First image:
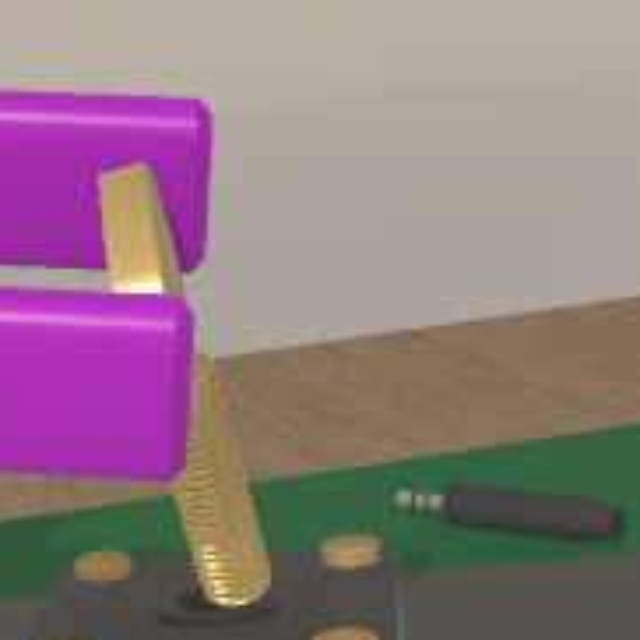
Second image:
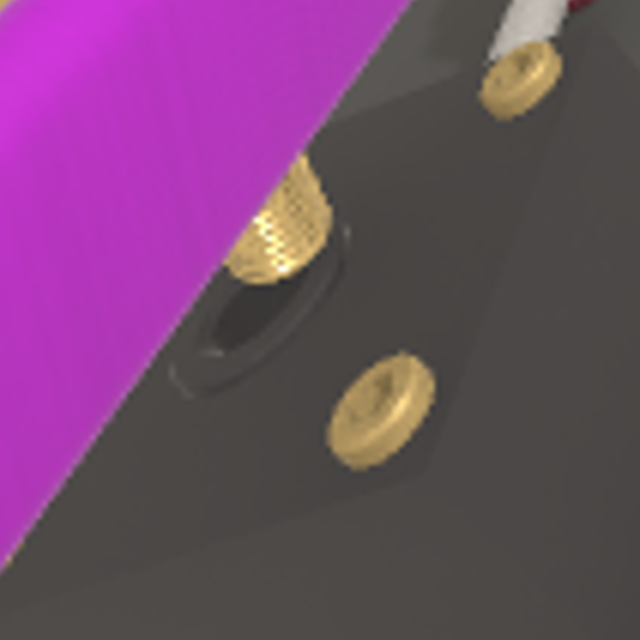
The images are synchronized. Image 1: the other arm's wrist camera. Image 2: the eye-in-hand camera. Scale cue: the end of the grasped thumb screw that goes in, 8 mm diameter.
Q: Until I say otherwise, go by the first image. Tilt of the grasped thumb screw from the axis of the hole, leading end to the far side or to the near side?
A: far side

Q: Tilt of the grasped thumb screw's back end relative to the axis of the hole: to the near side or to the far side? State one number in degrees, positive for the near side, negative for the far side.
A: +24

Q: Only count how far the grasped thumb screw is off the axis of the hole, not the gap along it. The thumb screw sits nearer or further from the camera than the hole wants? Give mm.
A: Nearer, 3 mm.

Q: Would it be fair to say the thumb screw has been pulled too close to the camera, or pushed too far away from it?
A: pulled

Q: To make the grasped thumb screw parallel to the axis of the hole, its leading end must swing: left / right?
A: left

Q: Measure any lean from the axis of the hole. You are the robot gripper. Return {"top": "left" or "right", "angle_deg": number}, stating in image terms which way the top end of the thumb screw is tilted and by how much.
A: {"top": "left", "angle_deg": 10}

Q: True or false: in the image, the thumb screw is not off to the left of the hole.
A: True

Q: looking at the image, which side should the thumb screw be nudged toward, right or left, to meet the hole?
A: left
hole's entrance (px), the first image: [216, 597]
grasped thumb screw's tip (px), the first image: [238, 584]
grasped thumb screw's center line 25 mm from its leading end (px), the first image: [186, 408]
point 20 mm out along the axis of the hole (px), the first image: [203, 425]
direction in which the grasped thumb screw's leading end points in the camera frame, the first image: [0.30, 0.70, 0.64]
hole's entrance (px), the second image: [256, 295]
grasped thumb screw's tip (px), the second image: [280, 239]
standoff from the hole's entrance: 2 mm
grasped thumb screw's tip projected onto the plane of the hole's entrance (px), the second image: [297, 256]
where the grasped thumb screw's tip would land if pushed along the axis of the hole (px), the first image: [239, 603]
